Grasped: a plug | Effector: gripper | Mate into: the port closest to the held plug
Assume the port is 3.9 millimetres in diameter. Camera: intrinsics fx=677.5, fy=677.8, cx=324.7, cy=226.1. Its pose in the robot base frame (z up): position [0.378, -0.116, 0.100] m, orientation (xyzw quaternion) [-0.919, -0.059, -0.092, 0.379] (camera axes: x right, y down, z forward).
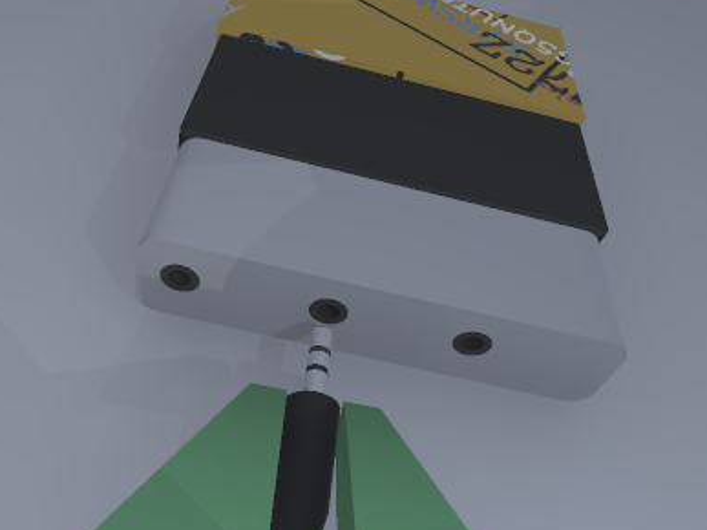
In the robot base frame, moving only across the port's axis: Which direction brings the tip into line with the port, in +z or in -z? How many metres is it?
0.002 m +z
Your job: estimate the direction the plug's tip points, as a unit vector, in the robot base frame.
[0.07, 1.00, 0.03]
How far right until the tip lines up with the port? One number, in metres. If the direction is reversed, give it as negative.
0.000
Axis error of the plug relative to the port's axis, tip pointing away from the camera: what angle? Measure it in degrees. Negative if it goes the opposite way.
-1.9
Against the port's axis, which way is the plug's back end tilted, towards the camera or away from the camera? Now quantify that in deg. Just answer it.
1.9° away
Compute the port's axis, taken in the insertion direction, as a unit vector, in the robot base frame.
[0.07, 1.00, 0.00]
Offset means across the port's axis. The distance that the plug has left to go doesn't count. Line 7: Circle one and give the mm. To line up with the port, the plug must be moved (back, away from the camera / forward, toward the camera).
Forward, toward the camera, 2 mm
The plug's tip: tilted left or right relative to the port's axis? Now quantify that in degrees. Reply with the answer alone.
0.4° right
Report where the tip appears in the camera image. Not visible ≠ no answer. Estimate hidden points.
(323, 330)
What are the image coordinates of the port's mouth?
(328, 311)
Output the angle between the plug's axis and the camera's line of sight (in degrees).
54.9
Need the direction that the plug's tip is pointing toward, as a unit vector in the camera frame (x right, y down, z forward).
[0.12, -0.71, 0.69]
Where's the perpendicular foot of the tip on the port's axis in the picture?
(326, 322)
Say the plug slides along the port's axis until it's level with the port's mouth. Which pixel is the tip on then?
(324, 319)
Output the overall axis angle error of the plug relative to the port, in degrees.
1.9
